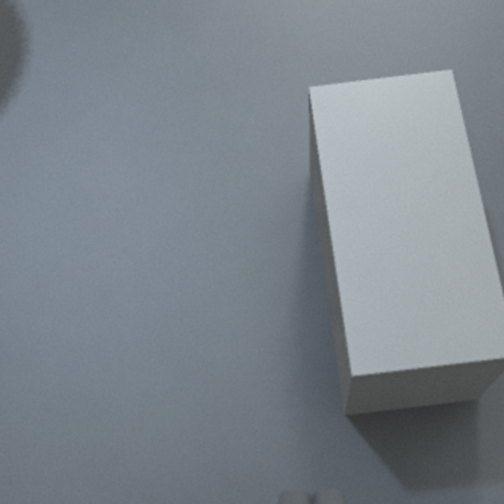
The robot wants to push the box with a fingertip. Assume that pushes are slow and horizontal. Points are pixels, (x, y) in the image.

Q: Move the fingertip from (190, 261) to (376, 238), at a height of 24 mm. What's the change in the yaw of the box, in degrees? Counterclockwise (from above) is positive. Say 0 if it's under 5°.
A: 0

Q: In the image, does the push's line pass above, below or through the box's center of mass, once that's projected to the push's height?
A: Through it

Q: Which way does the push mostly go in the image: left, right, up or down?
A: right
